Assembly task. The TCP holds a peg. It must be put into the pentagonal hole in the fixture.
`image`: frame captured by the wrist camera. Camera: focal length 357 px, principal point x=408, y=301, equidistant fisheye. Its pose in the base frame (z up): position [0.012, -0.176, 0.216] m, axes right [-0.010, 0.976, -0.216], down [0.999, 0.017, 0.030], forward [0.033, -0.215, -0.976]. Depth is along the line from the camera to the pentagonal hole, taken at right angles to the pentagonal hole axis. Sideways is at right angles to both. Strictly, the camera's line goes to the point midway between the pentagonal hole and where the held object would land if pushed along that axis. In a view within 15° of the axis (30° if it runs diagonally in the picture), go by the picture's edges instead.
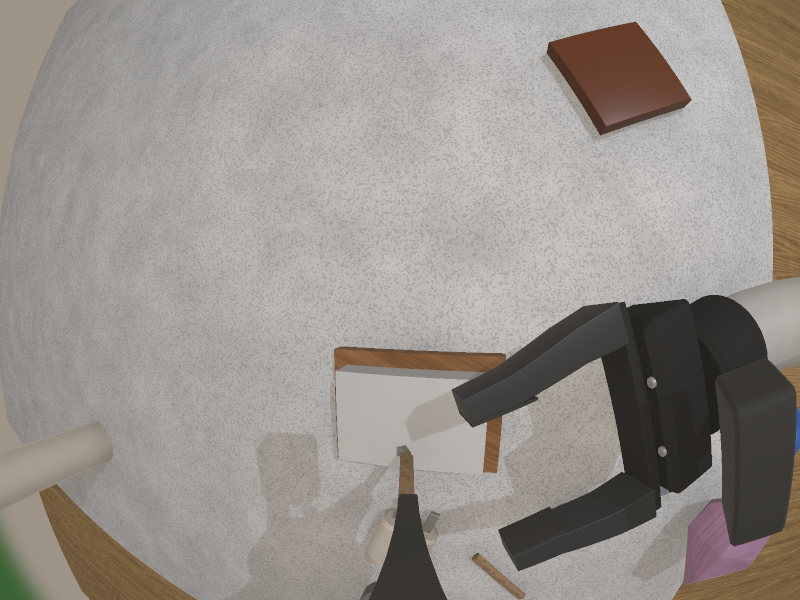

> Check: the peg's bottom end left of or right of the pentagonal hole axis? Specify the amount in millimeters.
2.8 mm right

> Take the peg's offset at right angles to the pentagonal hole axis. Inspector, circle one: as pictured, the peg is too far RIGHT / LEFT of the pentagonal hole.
Right

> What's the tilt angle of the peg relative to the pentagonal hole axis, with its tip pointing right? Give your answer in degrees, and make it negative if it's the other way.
-11

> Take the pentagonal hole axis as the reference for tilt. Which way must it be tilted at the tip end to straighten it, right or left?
right

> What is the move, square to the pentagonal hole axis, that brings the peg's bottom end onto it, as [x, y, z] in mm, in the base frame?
[0.1, -3.1, 0.0]

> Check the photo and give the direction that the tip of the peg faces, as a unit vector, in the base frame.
[0.03, -0.22, -0.98]

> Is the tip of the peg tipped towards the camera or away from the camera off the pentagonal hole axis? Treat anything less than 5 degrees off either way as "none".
Away

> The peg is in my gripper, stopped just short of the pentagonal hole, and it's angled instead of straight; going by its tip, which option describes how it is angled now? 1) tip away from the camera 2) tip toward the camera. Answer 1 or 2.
1

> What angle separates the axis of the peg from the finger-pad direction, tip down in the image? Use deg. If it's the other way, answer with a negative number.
0
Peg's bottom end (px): x=406, y=456
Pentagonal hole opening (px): x=402, y=452
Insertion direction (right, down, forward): [0.22, -0.03, 0.98]
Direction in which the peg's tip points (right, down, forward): [0.00, 0.00, 1.00]
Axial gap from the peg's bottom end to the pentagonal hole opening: 5.0 mm
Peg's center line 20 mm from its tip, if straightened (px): x=397, y=472
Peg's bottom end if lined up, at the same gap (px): x=400, y=455
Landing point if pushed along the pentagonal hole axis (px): x=408, y=452
